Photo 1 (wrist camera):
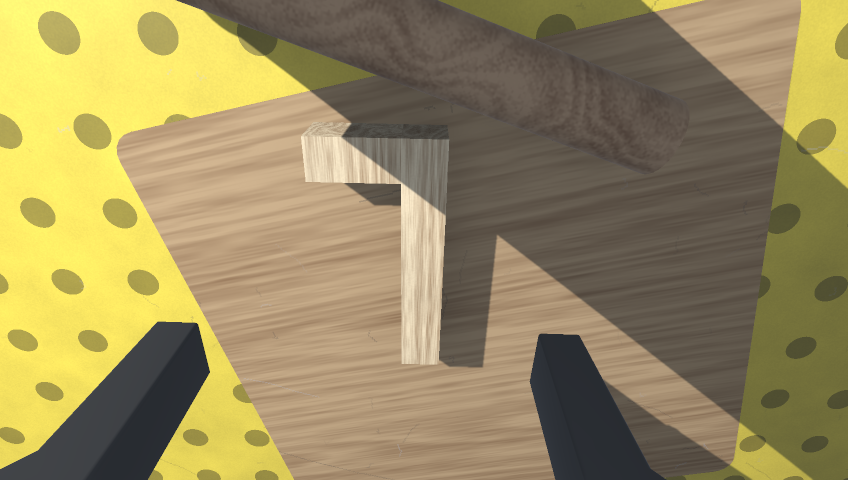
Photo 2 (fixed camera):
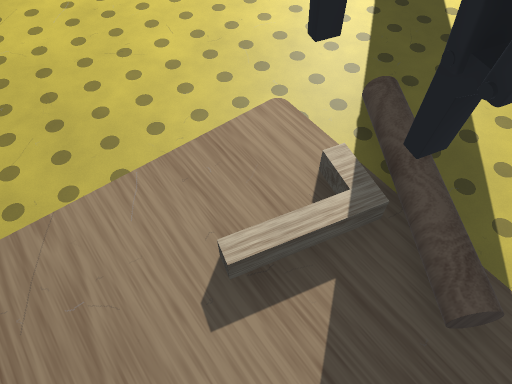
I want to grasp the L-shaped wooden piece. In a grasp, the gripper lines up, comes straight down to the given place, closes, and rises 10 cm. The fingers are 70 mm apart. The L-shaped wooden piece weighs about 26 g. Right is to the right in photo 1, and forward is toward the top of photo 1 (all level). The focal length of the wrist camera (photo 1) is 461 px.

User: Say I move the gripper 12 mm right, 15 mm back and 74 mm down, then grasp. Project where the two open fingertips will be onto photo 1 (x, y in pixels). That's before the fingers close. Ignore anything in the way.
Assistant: (333, 244) and (522, 250)

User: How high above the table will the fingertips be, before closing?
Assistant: 25 mm

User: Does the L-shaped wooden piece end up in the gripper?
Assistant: No
